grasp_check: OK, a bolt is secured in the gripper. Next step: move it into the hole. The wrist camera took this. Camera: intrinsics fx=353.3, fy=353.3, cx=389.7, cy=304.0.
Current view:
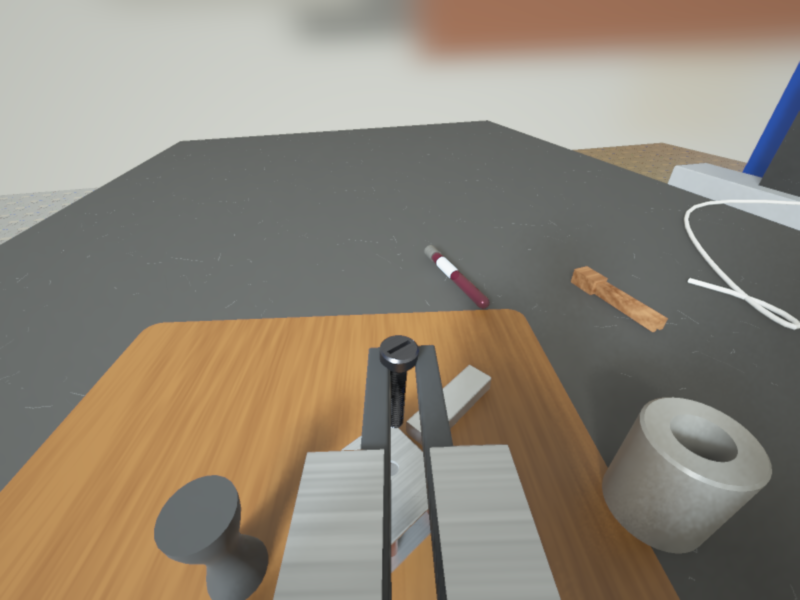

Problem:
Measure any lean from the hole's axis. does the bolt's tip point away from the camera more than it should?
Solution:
yes
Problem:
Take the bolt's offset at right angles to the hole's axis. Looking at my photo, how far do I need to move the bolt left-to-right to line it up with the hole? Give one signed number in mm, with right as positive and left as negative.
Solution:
-3 mm
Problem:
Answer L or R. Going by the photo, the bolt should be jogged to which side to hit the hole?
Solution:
L
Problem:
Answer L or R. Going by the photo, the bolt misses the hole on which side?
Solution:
R
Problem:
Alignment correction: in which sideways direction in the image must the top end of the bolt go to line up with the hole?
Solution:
Left
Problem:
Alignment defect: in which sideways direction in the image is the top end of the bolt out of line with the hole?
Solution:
Right
